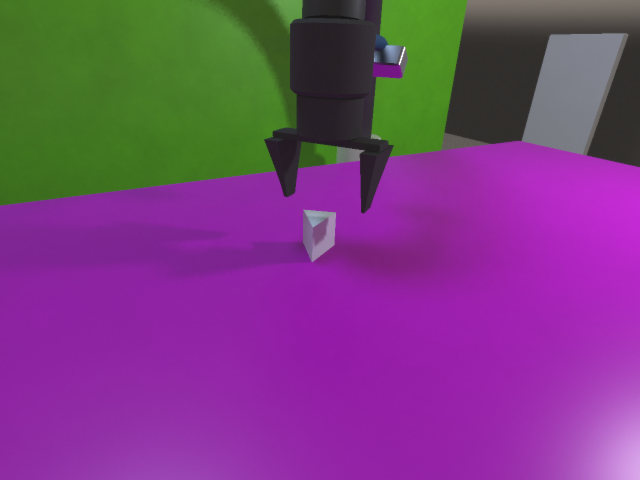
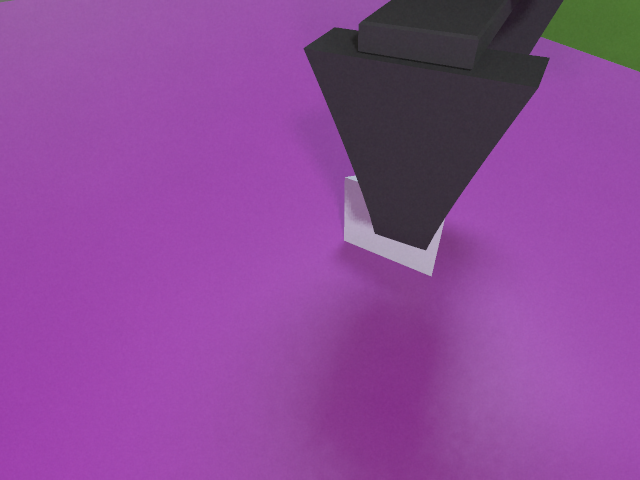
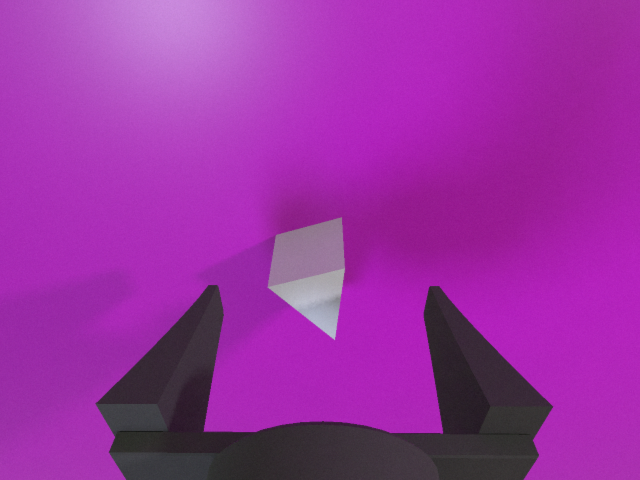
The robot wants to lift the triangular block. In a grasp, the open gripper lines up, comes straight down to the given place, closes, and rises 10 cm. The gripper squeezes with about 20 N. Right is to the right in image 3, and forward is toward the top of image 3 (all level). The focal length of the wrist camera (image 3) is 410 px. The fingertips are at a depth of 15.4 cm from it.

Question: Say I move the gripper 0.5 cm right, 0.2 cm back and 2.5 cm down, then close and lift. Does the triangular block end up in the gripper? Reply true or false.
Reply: true

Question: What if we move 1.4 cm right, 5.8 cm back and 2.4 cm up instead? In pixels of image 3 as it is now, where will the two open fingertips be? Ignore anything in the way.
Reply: (263, 440) and (449, 441)

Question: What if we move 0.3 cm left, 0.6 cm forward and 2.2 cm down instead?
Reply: (222, 250) and (410, 250)

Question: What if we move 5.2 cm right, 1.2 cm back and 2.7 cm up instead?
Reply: (361, 381) and (588, 382)

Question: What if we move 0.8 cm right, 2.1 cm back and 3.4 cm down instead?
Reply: (259, 280) and (422, 281)
